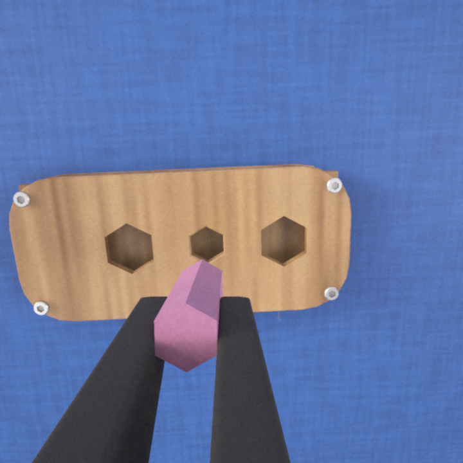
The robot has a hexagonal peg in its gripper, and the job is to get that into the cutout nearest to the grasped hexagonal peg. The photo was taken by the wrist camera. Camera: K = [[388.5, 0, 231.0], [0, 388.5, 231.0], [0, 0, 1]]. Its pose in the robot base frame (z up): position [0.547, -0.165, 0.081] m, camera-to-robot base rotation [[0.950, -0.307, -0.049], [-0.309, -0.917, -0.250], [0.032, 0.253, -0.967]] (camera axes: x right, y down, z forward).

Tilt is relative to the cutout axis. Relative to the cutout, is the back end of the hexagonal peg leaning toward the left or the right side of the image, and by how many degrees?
Toward the left side, 3 degrees
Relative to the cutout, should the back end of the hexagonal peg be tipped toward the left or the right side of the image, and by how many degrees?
Toward the right side, 3 degrees
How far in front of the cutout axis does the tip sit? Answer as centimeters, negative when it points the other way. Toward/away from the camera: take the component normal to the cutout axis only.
-0.20
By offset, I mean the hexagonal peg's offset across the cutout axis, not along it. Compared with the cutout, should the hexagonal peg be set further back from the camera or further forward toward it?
Further forward
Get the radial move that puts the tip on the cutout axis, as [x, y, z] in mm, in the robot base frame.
[1.0, 1.8, 0.0]
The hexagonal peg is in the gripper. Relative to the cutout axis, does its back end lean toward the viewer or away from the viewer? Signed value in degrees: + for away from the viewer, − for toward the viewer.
-7
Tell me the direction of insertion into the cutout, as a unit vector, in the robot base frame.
[0.00, 0.00, -1.00]
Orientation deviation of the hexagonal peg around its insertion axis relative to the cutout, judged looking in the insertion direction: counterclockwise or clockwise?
clockwise
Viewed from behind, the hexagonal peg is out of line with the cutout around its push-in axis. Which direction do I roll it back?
Counterclockwise
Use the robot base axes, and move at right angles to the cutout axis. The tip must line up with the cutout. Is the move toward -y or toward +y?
+y
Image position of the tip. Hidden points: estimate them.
(202, 281)
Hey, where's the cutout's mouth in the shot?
(207, 245)
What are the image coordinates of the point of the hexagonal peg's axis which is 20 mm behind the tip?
(194, 309)
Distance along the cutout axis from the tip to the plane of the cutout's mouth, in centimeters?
2.30 cm
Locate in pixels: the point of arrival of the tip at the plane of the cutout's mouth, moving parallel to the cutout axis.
(205, 251)
